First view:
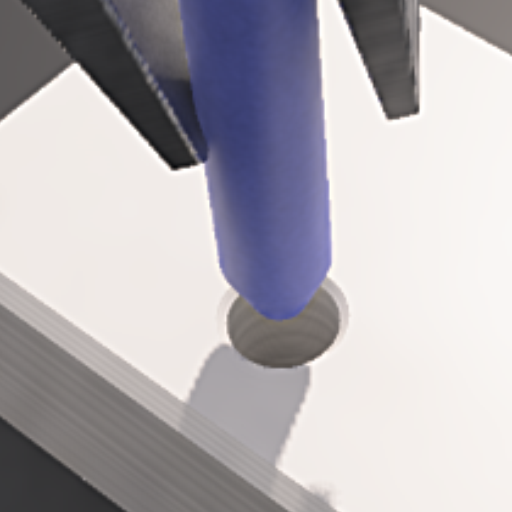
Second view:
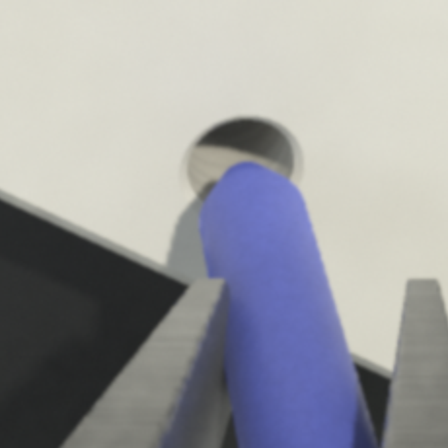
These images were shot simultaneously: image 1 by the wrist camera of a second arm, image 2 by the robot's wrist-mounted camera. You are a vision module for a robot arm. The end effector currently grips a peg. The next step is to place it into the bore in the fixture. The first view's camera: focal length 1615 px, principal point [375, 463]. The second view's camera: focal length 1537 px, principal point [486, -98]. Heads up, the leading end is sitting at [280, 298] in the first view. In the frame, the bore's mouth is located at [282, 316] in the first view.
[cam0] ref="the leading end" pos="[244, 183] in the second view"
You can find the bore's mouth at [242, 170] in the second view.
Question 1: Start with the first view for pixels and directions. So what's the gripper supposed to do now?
It's lined up and straight, so guide it straight in.

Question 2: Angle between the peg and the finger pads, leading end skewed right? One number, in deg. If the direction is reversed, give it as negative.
-17.0
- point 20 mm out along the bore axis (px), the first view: [267, 173]
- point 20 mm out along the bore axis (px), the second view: [269, 286]
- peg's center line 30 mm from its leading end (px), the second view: [290, 375]
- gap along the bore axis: 2.6 mm
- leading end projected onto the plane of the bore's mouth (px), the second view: [241, 169]
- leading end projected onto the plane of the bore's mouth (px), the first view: [282, 315]
